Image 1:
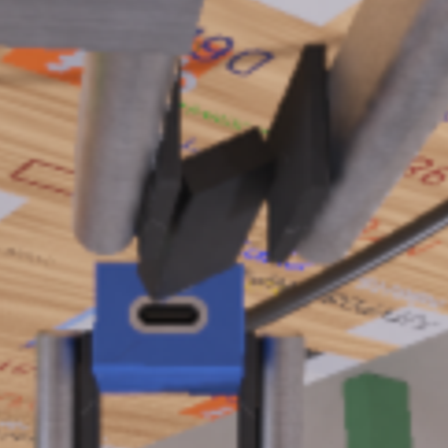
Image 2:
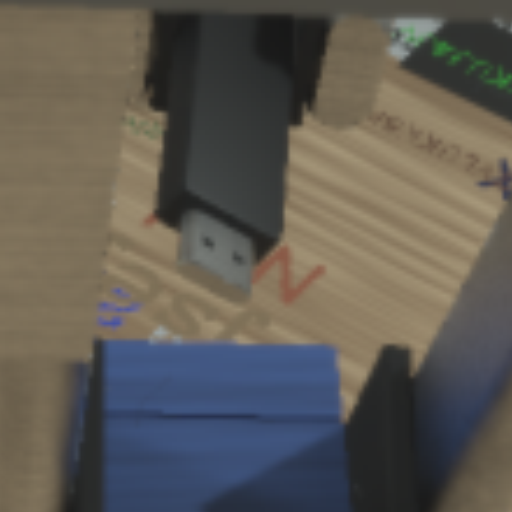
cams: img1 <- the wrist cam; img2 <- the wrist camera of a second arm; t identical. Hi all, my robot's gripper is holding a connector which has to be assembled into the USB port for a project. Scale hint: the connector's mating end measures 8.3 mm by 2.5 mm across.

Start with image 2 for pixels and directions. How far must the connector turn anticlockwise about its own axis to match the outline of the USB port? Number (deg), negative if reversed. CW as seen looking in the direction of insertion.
-27.8
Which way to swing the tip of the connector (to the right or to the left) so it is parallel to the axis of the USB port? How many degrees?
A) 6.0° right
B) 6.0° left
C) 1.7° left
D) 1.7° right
A
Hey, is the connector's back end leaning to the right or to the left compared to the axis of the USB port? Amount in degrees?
right, 6.0°
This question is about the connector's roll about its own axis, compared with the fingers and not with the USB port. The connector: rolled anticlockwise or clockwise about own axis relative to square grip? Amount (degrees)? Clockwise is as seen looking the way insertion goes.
anticlockwise, 27.8°
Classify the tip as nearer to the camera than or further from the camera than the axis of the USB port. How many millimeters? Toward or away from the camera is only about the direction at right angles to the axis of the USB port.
further, 1.2 mm
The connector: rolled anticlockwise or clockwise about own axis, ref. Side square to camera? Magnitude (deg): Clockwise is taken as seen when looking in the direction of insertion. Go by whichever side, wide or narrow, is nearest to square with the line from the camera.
anticlockwise, 31.1°
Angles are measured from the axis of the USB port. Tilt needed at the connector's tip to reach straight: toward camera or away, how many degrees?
Away, 4.9°
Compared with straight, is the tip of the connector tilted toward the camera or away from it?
The tip is tilted 4.9° toward the camera.
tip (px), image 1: (178, 285)
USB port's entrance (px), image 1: (168, 314)
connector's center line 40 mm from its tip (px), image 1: (221, 172)
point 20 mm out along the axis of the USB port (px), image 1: (166, 281)
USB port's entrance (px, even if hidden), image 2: (203, 395)
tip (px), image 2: (213, 283)
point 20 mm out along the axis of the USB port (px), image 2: (196, 226)
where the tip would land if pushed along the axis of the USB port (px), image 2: (219, 402)
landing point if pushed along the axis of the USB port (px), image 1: (179, 308)
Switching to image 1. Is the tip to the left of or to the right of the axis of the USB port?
right
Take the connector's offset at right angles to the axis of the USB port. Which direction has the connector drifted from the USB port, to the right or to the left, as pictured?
It has drifted to the right.
